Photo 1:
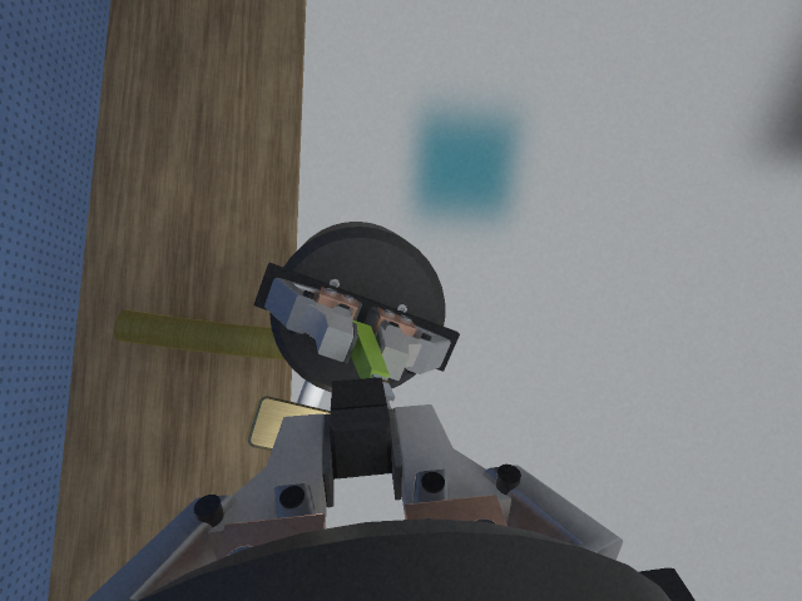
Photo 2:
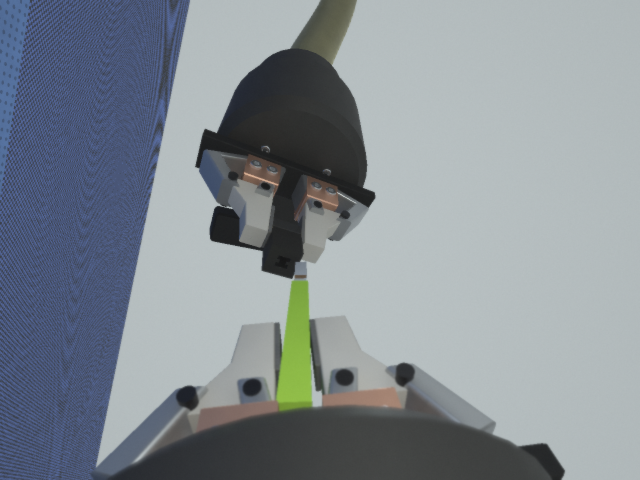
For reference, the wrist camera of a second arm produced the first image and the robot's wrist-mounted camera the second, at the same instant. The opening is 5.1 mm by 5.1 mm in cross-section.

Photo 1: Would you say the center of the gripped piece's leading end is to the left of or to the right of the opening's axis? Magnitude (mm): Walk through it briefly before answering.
Leading end at (385, 402), opening at (358, 401)
Gap along the axis ≈ 1.6 mm
Pushed straight in, it lands at (385, 405)
Its miss has a component of 26.6 px right
Scale that way ≈ 3.65 px/mm
Offset = 26.6 / 3.65 = 7.3 mm
Answer: 7.3 mm right
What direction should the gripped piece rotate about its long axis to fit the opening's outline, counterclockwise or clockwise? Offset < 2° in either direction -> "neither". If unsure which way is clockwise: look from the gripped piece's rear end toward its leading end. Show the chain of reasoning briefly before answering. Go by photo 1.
Across its leading end, its midline runs from (377, 400) to (392, 404)
Matched to the opening, that would run from (377, 403) to (393, 401)
So it's rolled about 24° counterclockwise
Answer: Clockwise
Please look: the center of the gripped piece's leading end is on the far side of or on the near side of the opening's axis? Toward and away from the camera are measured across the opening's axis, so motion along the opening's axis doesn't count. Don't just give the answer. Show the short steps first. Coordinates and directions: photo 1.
Leading end at (385, 402), opening at (358, 401)
Gap along the axis ≈ 1.6 mm
Pushed straight in, it lands at (385, 405)
Its miss has a component of 7.2 px to the far side
Scale that way ≈ 3.32 px/mm
Offset = 7.2 / 3.32 = 2.2 mm
Answer: Far side
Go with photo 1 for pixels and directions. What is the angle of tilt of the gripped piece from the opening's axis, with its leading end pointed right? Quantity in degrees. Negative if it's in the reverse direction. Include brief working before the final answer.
Leading end at (385, 402)
50 mm back along its center line: (362, 345)
If it were straight, that would be at (374, 343)
The difference has a component of 12.0 px left
At about 2.59 px/mm, that's 12.0 / 2.59 = 4.6 mm
Its rear end leans asin(4.6 / 50) = 5° that way, so its leading end points right
Answer: 5
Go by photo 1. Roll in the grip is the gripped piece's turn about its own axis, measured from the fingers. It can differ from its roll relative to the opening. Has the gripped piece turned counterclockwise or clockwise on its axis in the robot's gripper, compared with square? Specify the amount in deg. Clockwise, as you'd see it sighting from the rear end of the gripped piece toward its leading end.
0°
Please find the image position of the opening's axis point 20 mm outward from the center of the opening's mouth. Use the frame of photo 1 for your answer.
(356, 373)
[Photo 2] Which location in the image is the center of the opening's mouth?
(282, 262)
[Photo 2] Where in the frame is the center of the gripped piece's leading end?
(301, 266)
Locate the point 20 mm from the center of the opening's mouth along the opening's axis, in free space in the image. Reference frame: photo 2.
(283, 293)
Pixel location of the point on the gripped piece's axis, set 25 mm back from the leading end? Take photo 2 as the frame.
(299, 305)
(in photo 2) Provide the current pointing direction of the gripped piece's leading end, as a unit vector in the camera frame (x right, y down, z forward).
[-0.02, -0.48, 0.88]
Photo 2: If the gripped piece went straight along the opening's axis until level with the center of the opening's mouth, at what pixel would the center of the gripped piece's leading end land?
(301, 264)
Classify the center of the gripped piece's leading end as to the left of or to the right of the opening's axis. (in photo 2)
Right
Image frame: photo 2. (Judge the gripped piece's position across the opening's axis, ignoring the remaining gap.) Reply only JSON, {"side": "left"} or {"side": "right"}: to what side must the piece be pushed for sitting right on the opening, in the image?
{"side": "left"}
